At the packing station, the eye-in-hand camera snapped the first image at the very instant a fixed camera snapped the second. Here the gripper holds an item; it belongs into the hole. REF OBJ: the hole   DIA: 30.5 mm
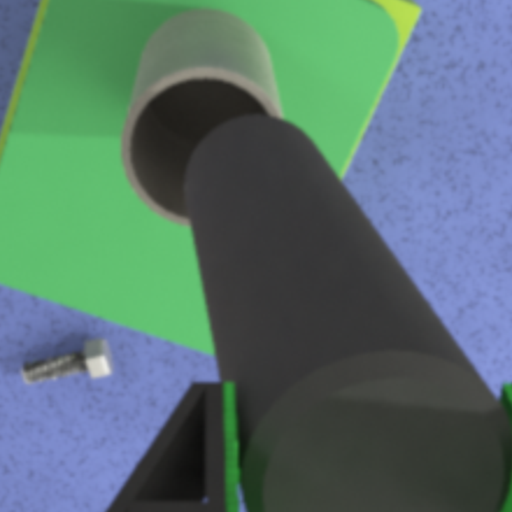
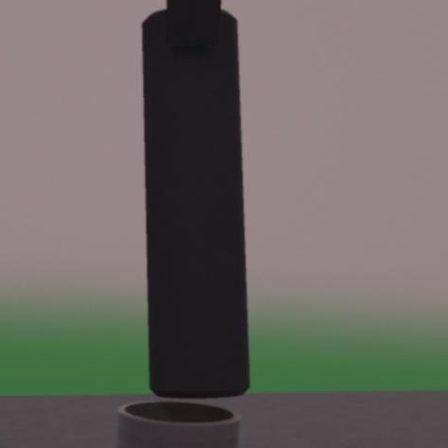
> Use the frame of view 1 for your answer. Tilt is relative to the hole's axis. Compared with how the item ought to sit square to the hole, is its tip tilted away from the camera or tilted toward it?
Away from the camera
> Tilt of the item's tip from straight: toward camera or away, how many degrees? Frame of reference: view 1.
Away, 4°
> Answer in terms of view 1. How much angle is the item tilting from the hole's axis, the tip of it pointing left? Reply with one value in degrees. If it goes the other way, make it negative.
5
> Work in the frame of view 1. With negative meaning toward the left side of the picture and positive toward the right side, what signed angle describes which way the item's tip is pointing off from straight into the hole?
-5°
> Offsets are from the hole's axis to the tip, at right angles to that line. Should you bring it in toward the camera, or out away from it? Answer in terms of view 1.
In toward the camera
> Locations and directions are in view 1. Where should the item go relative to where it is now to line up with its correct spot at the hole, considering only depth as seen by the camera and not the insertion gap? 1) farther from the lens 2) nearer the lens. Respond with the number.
2
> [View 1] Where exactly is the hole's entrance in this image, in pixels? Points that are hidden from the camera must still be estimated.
[204, 151]
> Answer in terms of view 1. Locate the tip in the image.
[254, 183]
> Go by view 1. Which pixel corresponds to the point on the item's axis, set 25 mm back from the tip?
[271, 221]
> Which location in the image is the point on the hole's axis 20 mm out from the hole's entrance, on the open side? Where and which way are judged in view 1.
[204, 186]
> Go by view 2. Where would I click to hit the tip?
[199, 394]
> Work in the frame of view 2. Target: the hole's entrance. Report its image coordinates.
[179, 411]
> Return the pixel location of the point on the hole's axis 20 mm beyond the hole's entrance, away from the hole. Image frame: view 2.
[182, 339]
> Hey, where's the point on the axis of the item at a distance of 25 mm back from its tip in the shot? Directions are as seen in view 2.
[197, 306]
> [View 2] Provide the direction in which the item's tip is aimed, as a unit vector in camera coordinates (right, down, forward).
[0.02, 0.99, -0.16]
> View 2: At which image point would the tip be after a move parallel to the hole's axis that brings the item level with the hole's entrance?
[199, 406]
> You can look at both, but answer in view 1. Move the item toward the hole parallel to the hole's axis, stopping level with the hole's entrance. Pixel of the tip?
[254, 177]
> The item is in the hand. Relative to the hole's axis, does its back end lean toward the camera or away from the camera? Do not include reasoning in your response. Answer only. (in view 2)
Away
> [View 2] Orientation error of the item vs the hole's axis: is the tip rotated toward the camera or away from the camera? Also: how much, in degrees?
4° toward
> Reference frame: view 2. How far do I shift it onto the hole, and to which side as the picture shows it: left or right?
5.6 mm to the left
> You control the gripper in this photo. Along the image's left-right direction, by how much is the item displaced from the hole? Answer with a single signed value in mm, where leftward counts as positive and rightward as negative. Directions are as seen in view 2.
-5.6 mm
